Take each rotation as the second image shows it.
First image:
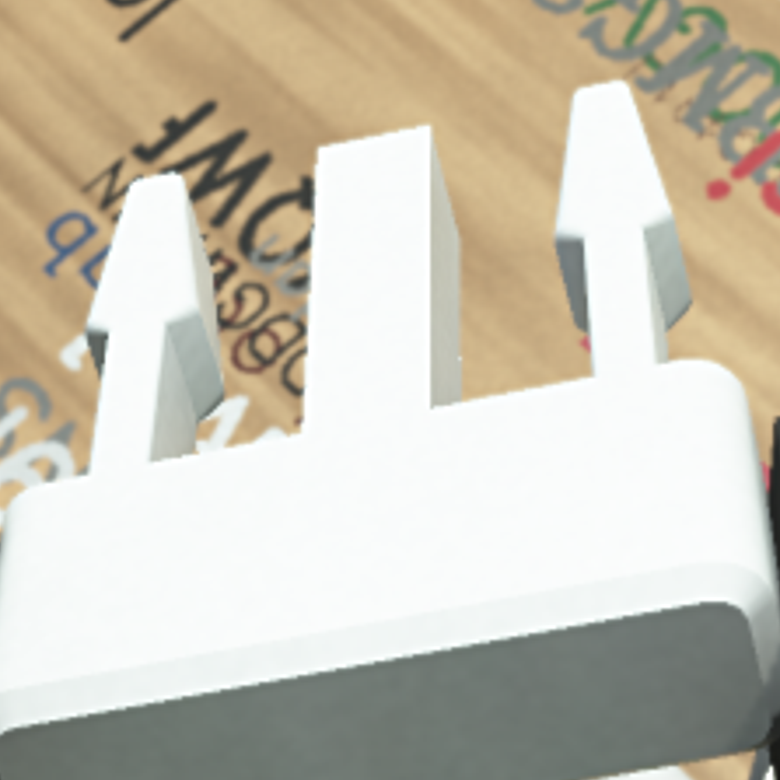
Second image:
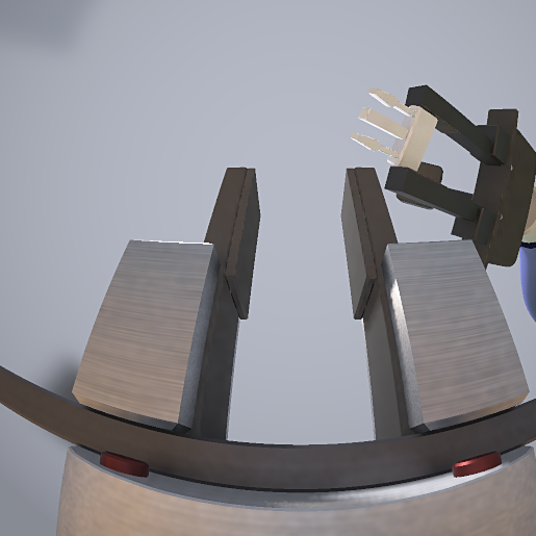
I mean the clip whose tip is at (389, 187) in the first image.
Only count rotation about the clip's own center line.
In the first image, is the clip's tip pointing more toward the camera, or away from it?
away

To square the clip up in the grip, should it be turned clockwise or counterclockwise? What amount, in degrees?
counterclockwise, 13.6°

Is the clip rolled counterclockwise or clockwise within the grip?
clockwise
